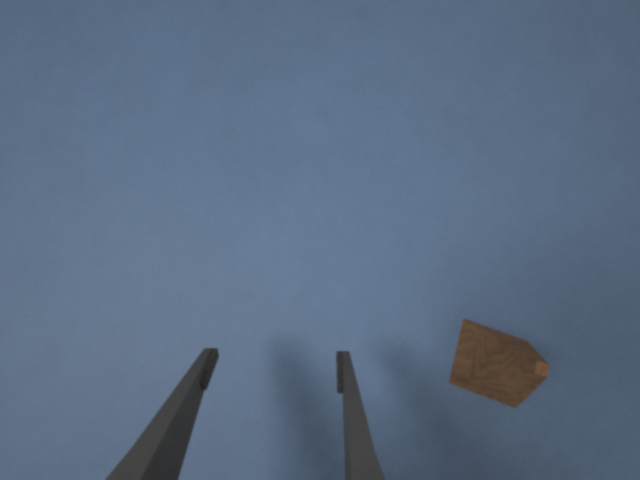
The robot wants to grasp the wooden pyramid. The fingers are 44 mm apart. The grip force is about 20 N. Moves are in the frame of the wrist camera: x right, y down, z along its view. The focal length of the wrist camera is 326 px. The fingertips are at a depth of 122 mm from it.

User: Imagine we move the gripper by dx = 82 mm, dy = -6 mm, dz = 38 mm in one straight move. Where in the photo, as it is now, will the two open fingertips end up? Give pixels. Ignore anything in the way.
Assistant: (410, 314) and (500, 315)

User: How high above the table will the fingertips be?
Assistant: 3 mm

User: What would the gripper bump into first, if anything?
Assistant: The wooden pyramid

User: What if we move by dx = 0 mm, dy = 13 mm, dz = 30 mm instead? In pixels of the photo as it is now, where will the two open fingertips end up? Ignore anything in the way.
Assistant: (238, 358) and (333, 360)

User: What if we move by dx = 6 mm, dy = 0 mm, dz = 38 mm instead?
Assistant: (254, 325) and (343, 327)

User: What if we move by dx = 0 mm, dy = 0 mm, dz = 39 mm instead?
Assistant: (243, 324) and (332, 326)
